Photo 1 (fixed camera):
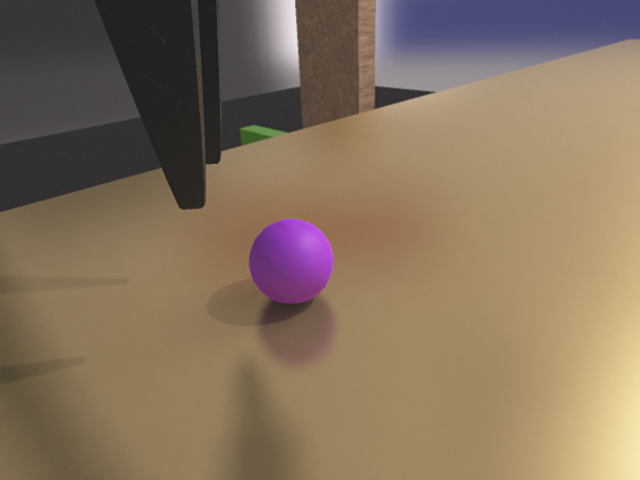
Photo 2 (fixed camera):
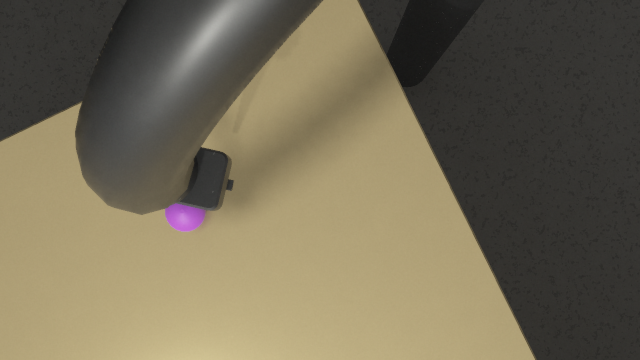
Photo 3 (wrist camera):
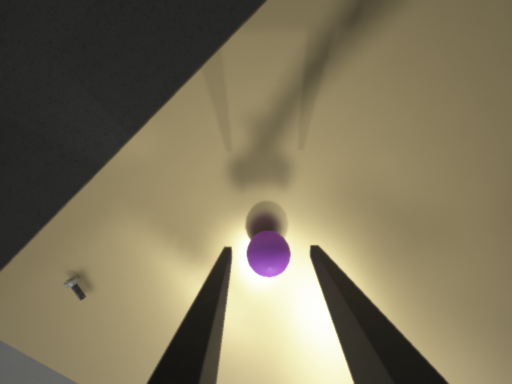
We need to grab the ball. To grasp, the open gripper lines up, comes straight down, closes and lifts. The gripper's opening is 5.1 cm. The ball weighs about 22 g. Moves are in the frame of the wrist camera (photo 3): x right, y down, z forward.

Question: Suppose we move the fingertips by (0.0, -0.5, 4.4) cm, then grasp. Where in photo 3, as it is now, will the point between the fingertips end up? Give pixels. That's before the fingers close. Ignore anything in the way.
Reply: (267, 230)

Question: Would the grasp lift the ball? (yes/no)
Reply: no

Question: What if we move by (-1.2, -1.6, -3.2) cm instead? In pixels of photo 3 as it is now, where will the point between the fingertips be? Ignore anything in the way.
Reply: (250, 237)

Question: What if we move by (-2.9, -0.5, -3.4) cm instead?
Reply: (216, 261)

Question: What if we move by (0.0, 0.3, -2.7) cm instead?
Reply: (275, 272)

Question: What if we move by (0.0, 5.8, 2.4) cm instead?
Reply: (268, 316)

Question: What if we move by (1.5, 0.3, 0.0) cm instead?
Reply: (293, 254)

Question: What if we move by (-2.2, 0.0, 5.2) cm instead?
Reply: (242, 233)

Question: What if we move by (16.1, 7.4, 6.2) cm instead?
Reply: (432, 307)
